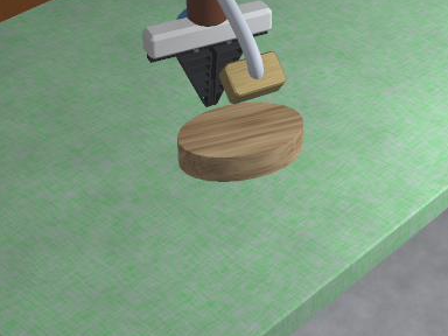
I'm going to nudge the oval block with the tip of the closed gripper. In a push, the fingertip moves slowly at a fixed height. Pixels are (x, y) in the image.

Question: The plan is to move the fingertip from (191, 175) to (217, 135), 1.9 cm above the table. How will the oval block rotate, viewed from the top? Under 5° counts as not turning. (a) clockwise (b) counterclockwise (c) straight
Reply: a

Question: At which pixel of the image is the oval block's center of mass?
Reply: (241, 140)
